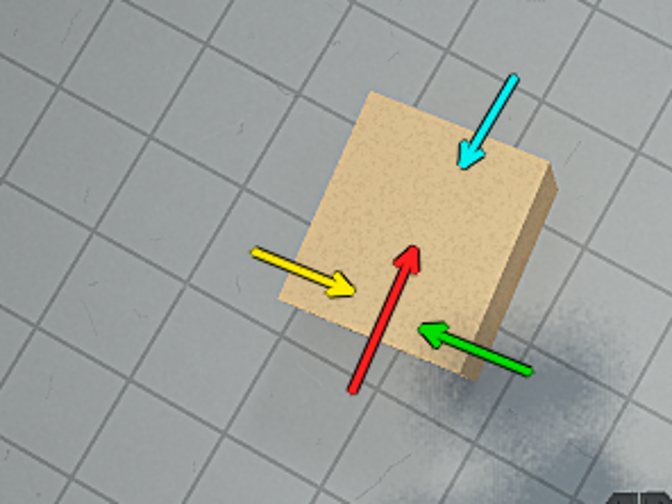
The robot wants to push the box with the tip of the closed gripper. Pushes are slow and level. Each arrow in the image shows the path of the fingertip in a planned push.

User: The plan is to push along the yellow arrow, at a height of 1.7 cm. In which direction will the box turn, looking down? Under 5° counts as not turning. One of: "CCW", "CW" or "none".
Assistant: CCW
